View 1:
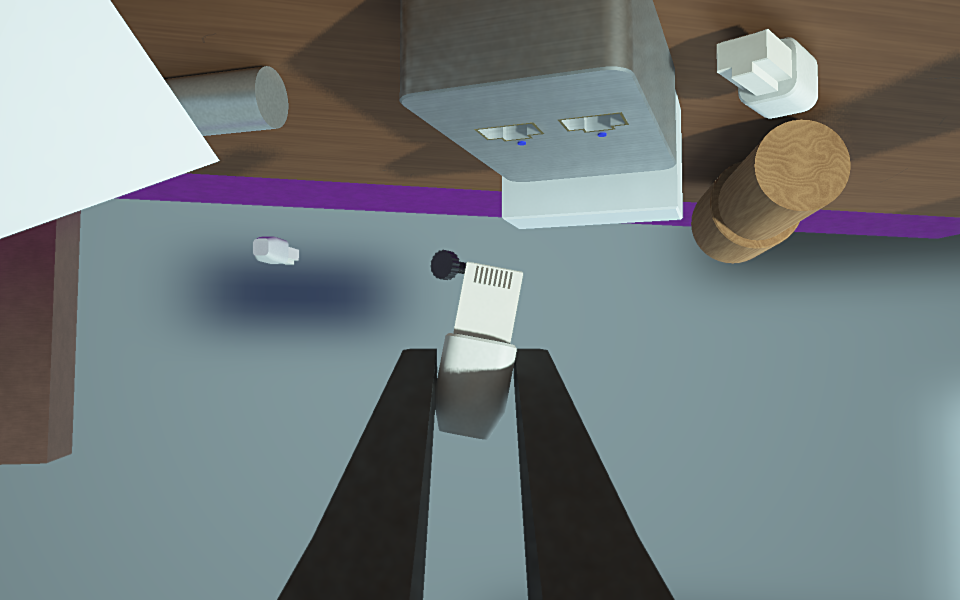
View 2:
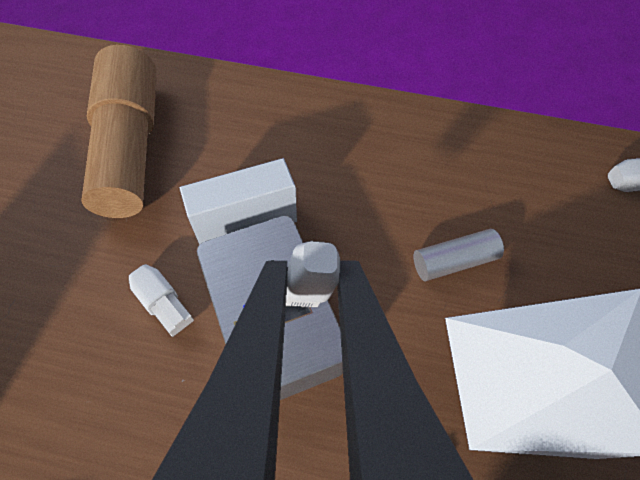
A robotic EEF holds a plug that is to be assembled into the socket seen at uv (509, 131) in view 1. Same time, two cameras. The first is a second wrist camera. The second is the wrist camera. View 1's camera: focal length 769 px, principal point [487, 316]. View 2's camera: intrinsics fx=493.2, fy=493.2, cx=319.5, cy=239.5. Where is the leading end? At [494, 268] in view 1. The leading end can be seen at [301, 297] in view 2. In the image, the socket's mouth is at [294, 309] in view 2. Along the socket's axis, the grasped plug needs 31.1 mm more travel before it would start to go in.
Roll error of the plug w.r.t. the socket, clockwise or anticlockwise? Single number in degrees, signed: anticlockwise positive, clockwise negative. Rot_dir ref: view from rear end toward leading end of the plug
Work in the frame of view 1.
-21.4
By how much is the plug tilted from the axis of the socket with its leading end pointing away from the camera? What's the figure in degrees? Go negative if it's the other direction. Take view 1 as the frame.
1.4
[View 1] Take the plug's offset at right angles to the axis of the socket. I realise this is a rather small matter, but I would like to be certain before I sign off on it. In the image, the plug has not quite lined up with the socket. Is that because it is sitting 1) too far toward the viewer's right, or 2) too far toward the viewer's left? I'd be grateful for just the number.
2
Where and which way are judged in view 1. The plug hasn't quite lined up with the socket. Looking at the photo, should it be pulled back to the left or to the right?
It should be pulled back to the right.
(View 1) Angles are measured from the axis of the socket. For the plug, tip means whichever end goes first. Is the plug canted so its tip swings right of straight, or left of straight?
Right
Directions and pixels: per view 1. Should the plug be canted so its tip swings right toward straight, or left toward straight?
Left
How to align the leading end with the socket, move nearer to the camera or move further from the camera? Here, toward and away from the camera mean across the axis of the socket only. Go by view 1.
Further
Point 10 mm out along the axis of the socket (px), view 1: [509, 176]
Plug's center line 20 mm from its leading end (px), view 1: [476, 364]
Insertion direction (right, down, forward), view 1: [0.00, -1.00, 0.07]
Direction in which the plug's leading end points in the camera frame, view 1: [0.18, -0.98, 0.09]
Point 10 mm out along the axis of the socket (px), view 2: [293, 301]
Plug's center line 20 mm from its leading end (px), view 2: [311, 276]
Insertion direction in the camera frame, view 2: [-0.02, 0.47, 0.88]
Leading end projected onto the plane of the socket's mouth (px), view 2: [302, 325]
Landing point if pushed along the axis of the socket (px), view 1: [494, 121]
